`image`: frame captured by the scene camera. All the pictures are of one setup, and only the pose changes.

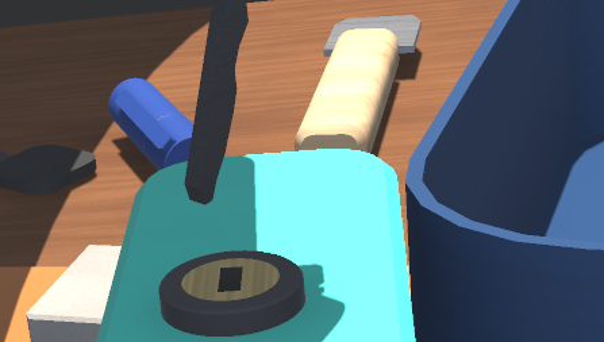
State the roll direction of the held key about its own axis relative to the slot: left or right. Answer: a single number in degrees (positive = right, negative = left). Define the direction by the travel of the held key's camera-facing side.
-24
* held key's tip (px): (201, 200)
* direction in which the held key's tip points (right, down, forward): [-0.12, 0.88, 0.47]

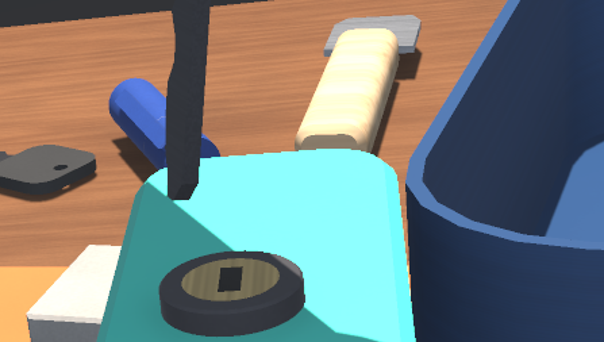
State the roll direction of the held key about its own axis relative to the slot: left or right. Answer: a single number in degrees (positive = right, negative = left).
27
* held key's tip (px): (178, 197)
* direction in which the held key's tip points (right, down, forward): [-0.04, 0.92, 0.38]

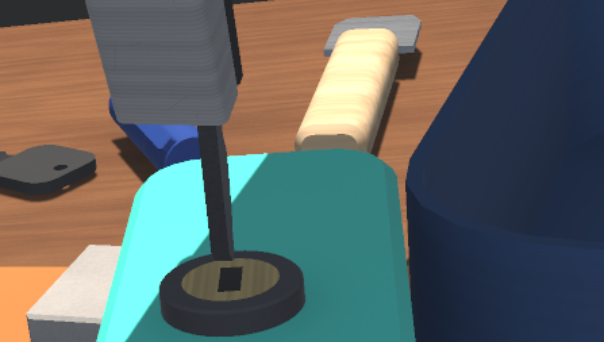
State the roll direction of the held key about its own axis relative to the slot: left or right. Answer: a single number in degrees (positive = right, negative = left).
-4
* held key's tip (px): (224, 256)
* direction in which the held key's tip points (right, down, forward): [0.13, 0.78, 0.61]

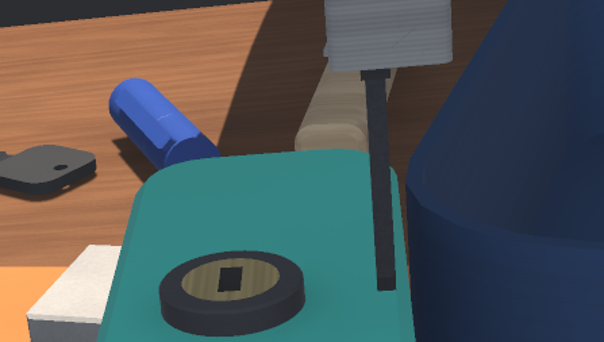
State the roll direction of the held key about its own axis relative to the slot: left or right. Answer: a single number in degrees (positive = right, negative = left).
0
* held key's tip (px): (386, 287)
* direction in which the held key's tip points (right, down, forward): [0.13, 0.89, 0.43]
